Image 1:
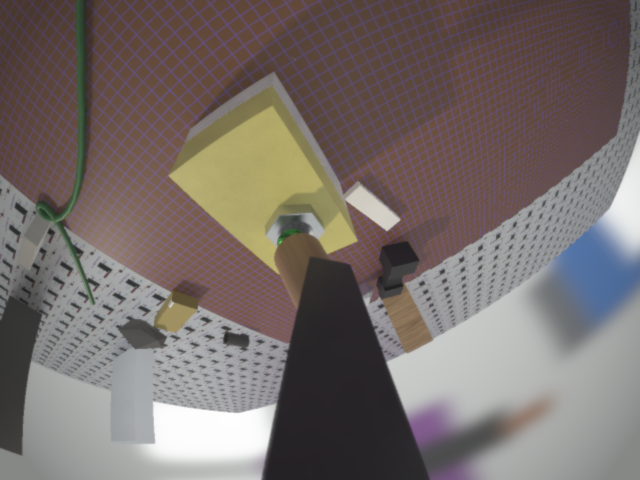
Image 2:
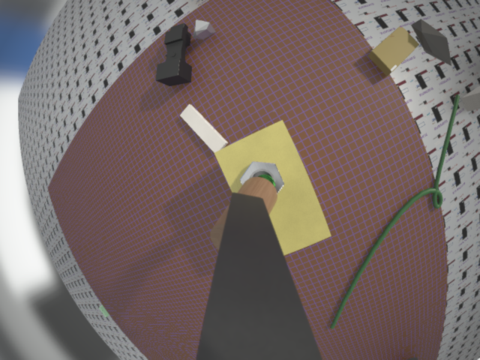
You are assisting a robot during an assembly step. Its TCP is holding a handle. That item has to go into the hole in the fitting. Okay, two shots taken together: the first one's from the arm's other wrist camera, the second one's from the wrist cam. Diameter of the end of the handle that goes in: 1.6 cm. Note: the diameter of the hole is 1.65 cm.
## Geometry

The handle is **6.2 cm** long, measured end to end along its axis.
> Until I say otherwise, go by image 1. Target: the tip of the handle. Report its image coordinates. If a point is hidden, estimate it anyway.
(291, 241)
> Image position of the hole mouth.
(295, 233)
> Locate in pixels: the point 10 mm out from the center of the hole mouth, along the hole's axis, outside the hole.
(297, 247)
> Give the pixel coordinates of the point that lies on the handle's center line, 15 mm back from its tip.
(298, 255)
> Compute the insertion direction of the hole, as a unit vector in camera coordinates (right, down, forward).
[-0.16, -0.75, 0.64]
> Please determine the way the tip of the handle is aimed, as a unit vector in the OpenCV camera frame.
[-0.34, -0.46, 0.82]
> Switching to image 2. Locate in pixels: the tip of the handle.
(265, 184)
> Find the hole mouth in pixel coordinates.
(261, 182)
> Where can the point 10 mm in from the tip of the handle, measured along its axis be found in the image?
(261, 190)
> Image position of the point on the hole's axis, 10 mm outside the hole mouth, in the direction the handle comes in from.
(260, 183)
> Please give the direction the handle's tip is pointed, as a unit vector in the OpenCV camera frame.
[0.35, -0.41, 0.84]
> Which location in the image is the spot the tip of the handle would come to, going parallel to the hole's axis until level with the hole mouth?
(265, 183)
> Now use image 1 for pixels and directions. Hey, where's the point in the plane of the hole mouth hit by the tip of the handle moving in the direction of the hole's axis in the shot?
(290, 233)
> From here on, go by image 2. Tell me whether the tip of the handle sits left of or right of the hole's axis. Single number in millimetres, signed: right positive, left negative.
2.7
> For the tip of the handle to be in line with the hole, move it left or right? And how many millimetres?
2.7 mm left
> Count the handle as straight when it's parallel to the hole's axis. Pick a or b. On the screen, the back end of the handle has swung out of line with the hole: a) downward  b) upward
a
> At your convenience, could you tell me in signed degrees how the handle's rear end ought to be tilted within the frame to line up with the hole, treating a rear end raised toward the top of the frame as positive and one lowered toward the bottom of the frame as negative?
+19°
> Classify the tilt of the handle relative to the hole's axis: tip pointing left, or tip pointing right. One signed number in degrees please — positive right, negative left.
12
